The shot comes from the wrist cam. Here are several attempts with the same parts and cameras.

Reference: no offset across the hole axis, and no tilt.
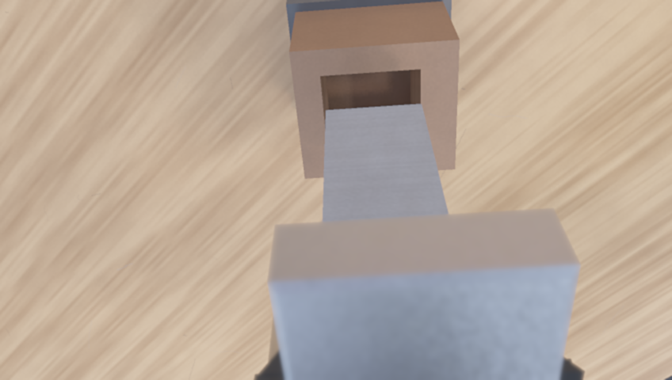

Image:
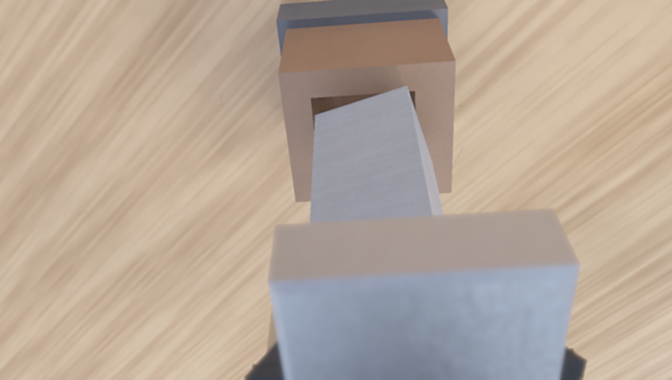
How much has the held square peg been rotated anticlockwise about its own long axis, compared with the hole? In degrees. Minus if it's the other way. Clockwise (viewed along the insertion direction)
16

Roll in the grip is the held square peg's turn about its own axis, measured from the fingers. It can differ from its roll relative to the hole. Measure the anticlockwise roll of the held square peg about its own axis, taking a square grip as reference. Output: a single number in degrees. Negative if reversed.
16

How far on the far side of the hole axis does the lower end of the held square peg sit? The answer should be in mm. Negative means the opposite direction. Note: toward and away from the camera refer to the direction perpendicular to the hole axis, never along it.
-4.5

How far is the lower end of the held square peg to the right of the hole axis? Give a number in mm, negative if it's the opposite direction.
2.7

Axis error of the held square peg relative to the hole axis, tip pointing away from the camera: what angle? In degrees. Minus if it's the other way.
-2
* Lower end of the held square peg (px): (375, 139)
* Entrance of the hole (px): (365, 140)
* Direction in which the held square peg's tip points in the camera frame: [0.00, -0.59, 0.81]

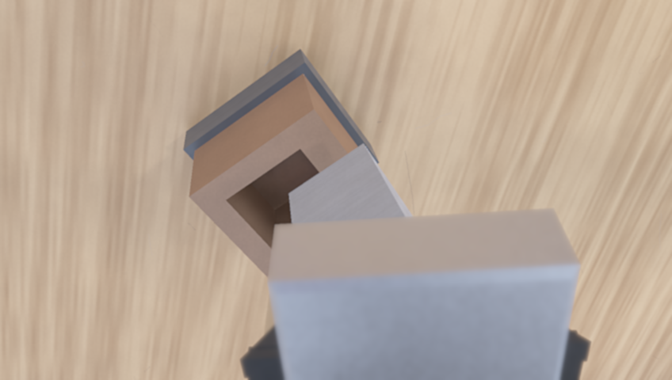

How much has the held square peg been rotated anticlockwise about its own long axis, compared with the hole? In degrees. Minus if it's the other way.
-2

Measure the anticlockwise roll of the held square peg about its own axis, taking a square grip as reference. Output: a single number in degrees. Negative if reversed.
28

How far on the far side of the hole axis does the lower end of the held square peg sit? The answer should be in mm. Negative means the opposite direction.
-8.0

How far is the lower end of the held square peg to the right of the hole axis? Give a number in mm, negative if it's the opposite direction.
17.4

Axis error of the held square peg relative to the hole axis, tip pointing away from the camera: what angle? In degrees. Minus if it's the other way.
10
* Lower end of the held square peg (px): (350, 202)
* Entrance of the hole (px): (289, 206)
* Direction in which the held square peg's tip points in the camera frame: [-0.10, -0.32, 0.94]

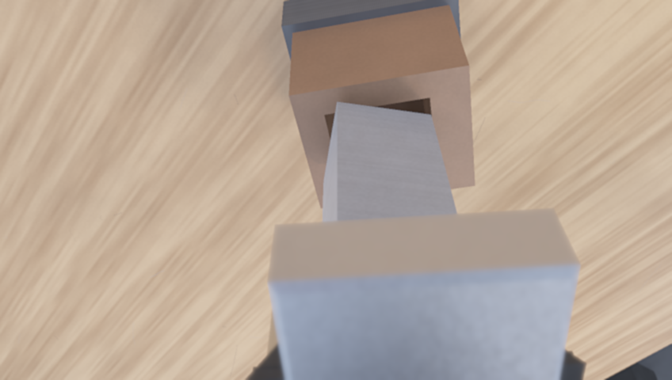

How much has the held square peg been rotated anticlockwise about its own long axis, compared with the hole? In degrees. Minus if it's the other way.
-19

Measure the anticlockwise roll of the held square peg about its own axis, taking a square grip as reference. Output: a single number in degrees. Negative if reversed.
-13

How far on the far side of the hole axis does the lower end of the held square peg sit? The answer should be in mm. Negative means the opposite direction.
-3.7

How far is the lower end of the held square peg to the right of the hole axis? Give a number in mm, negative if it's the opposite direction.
-2.2

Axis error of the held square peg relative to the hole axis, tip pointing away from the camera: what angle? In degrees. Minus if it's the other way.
8
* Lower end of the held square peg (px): (375, 149)
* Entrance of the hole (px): (383, 147)
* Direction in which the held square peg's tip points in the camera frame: [0.00, -0.56, 0.83]

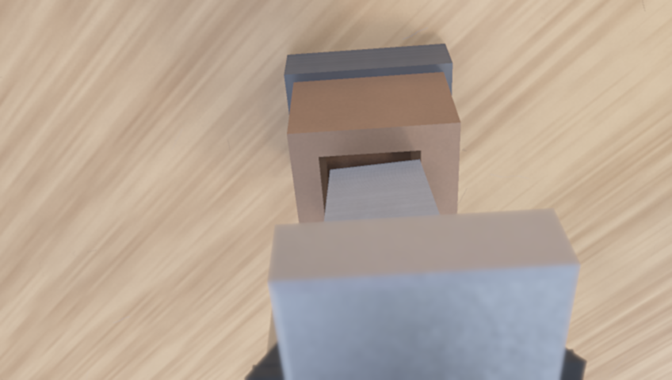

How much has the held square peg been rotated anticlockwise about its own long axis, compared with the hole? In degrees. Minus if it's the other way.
3

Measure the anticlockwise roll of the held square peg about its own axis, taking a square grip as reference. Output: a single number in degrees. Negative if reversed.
3

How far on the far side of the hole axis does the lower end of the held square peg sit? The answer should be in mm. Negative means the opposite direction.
0.9

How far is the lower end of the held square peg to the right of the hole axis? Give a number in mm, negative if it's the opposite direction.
1.9

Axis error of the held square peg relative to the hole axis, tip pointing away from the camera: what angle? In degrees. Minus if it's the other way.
16
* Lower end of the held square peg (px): (379, 206)
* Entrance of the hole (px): (371, 195)
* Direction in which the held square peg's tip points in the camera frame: [0.03, -0.32, 0.95]

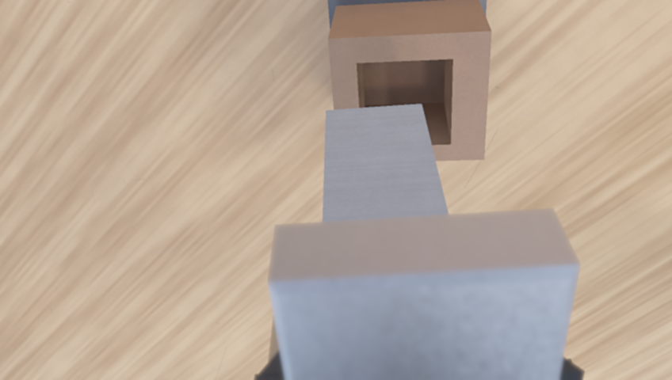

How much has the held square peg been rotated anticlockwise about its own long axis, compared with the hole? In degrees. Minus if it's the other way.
0

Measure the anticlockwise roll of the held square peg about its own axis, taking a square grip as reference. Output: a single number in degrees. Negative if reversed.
0

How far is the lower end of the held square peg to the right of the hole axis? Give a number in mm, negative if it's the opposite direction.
-8.3

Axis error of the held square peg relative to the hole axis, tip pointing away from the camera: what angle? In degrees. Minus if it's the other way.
-2
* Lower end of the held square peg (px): (375, 148)
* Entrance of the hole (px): (405, 105)
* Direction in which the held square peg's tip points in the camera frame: [0.00, -0.56, 0.83]

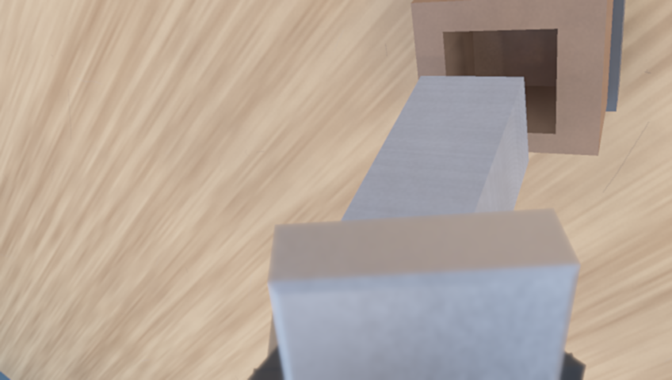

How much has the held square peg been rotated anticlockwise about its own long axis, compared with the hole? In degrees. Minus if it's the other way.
0

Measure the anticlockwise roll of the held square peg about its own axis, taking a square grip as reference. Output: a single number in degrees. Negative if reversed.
6

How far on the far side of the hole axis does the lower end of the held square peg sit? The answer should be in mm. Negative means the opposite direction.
5.1

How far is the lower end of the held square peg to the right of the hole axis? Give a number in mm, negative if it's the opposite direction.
-1.3

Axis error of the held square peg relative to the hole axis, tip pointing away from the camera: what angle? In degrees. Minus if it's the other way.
-11
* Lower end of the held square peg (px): (475, 118)
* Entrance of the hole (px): (499, 83)
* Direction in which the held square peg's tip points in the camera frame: [0.39, -0.67, 0.64]

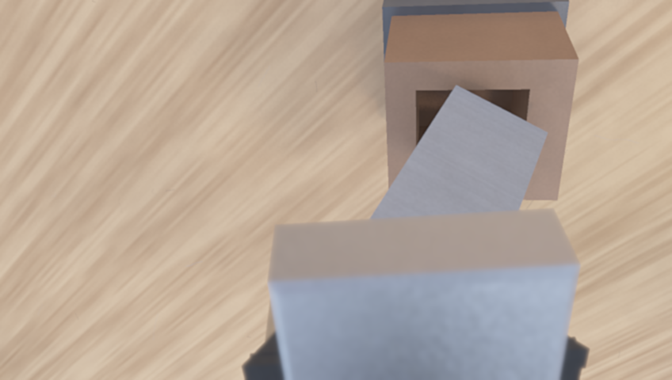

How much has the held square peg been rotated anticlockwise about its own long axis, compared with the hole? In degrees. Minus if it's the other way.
-23

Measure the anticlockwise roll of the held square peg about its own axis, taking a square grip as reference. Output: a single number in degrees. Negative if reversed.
-23

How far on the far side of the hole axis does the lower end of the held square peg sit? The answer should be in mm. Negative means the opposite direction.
-0.7

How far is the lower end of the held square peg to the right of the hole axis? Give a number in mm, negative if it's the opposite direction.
2.4
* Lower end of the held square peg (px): (479, 145)
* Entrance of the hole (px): (469, 138)
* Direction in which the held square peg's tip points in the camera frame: [0.42, -0.56, 0.71]
